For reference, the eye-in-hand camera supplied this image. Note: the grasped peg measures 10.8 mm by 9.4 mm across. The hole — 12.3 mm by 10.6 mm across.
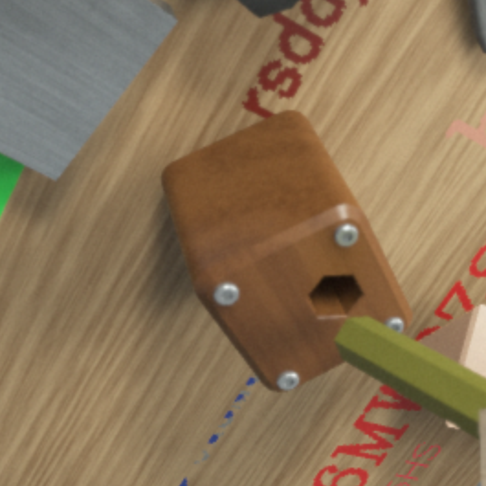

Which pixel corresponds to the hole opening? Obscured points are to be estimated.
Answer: [335, 296]
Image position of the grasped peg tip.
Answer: [355, 337]
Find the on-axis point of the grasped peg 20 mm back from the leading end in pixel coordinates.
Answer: [415, 371]
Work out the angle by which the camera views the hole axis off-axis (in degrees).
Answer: 39°
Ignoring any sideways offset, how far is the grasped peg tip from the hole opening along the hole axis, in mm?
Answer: 7.8 mm
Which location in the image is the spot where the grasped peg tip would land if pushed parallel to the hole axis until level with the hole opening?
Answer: [344, 316]
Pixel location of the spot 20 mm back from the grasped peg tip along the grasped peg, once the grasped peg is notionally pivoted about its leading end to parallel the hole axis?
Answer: [385, 398]
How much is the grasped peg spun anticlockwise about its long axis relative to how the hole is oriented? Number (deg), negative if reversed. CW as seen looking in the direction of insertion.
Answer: -8
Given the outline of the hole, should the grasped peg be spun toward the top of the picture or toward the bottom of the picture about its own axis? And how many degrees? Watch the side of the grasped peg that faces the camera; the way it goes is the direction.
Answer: down, 8°
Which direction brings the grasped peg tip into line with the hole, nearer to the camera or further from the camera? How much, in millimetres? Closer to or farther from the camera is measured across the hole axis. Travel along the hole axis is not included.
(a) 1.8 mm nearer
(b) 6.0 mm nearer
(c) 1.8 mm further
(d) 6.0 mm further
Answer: b
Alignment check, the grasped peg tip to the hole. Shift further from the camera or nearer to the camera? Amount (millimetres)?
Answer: nearer, 6.0 mm
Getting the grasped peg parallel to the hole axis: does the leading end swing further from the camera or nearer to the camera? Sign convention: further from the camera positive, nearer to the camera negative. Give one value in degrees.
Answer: -5
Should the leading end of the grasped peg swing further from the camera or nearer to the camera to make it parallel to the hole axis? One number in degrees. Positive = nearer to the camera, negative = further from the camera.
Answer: 5
